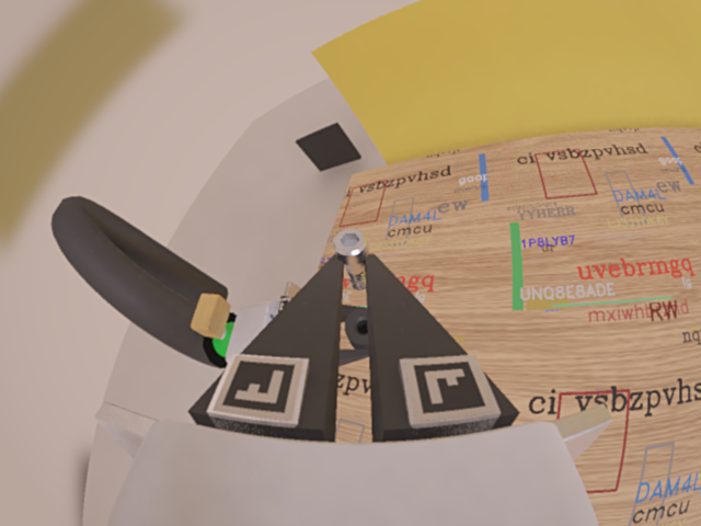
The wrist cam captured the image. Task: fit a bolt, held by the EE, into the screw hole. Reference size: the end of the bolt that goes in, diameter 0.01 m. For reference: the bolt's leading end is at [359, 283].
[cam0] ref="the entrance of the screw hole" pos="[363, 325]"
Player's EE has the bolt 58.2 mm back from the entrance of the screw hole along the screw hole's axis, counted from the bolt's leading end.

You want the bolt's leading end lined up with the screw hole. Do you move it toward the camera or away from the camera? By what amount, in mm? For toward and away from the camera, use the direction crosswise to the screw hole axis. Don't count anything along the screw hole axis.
Toward, 3.0 mm
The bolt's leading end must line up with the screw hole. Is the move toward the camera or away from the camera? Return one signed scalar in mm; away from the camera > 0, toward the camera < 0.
-3.0
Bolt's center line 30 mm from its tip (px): [352, 250]
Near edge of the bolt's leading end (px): [361, 290]
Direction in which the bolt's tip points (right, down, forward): [0.15, 0.57, 0.81]
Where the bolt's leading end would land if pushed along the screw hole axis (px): [367, 320]
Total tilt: 3°
